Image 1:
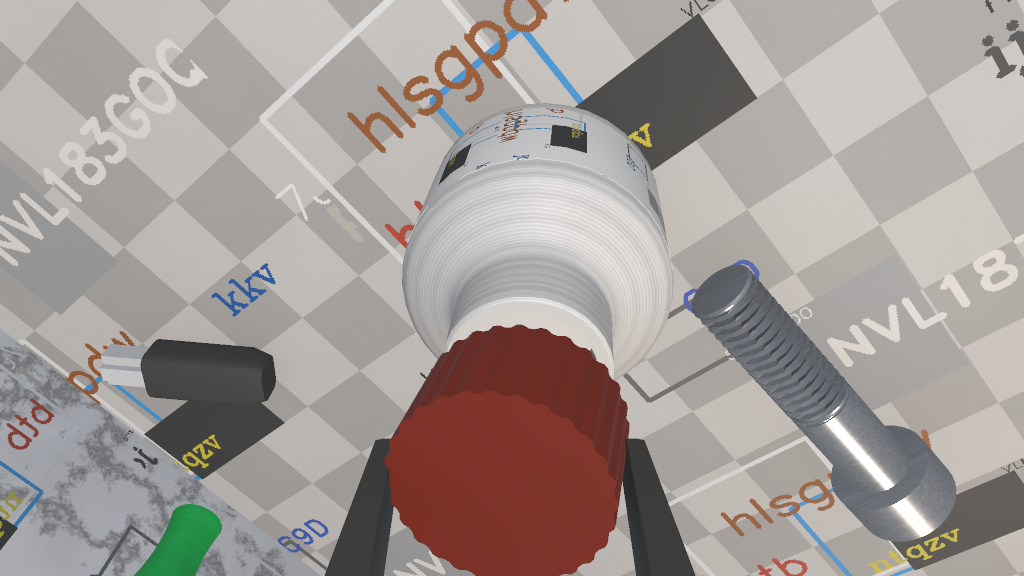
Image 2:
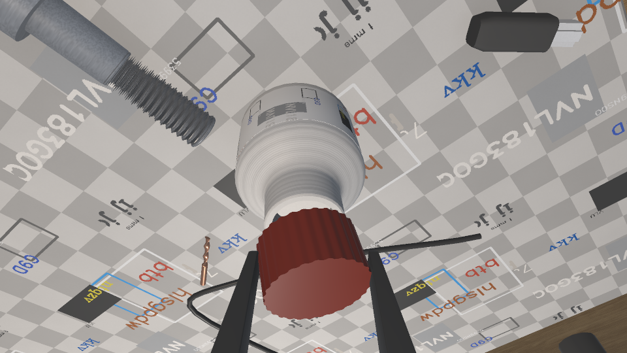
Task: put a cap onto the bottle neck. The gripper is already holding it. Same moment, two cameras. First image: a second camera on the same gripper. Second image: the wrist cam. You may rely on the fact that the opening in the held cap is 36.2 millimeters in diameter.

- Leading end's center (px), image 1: (524, 417)
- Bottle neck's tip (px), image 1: (527, 372)
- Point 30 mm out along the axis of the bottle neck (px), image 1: (515, 477)
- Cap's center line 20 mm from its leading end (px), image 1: (501, 482)
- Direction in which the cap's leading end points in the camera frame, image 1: [0.21, -0.42, 0.88]
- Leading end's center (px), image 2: (306, 241)
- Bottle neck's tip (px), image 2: (305, 225)
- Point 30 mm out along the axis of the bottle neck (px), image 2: (310, 283)
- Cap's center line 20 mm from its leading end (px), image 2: (317, 284)
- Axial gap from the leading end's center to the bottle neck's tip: 1.14 cm
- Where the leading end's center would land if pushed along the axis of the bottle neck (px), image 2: (304, 221)
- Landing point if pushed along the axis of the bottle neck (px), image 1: (528, 381)
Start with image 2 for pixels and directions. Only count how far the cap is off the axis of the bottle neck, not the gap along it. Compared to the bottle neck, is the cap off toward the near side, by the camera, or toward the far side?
Toward the near side, 2.4 mm.
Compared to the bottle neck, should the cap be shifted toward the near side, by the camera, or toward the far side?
Toward the far side, 2.4 mm.
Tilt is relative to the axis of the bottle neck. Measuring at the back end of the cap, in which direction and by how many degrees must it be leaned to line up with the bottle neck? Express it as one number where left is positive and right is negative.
+7.3°
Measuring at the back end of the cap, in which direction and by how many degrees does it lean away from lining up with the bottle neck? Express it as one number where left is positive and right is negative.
-7.3°
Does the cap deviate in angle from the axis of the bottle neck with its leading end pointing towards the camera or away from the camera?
Towards
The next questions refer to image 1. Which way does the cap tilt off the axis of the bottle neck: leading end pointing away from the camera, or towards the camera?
Away
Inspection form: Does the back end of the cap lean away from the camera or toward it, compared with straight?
The back end leans 5.1° toward the camera.
